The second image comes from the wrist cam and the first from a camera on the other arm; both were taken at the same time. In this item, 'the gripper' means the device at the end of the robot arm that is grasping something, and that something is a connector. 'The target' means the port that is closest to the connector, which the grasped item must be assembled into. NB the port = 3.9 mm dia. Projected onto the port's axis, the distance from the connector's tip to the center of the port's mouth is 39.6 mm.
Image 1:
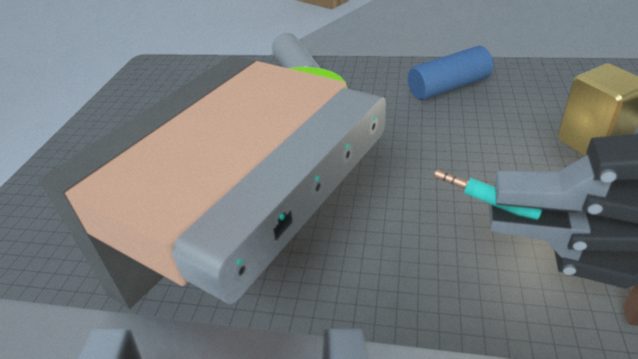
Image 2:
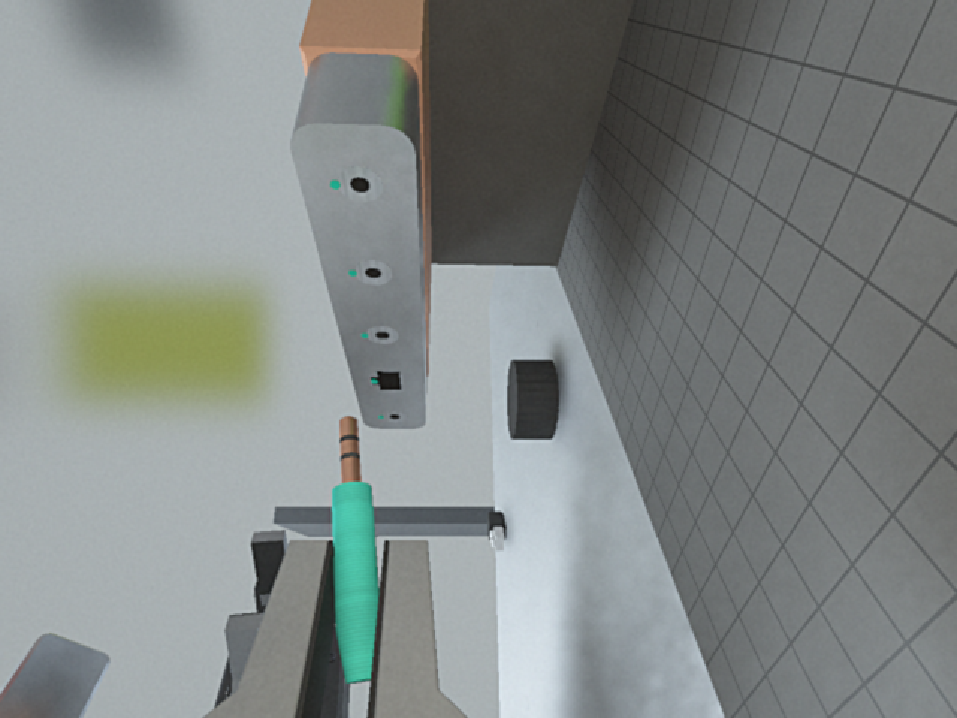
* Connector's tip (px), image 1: (434, 172)
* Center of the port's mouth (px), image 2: (373, 272)

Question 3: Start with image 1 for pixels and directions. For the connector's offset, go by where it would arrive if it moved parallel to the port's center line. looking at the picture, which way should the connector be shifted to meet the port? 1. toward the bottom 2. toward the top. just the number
1

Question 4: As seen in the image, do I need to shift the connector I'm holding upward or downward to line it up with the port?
downward
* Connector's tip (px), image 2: (348, 419)
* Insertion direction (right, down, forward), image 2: [-0.01, -0.86, 0.52]
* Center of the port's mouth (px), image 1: (347, 154)
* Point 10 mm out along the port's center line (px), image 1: (367, 160)

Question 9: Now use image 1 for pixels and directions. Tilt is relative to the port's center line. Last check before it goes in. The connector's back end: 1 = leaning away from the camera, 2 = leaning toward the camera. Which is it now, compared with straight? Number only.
1
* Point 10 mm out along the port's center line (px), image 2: (370, 307)
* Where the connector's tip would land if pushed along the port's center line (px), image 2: (365, 260)
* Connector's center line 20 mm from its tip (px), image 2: (353, 523)
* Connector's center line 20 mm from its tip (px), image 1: (481, 191)

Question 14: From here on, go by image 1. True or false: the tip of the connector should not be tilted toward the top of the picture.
True

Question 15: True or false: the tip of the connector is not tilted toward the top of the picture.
False
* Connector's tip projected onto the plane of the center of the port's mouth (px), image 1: (352, 147)

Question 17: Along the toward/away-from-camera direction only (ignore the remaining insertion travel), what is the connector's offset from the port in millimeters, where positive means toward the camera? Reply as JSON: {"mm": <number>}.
{"mm": -2}

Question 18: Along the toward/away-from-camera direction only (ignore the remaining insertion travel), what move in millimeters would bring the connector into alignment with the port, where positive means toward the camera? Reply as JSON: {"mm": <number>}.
{"mm": 2}

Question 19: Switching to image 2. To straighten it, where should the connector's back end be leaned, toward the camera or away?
It should be leaned away from the camera.

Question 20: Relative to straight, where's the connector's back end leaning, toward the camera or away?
It's leaning toward the camera.
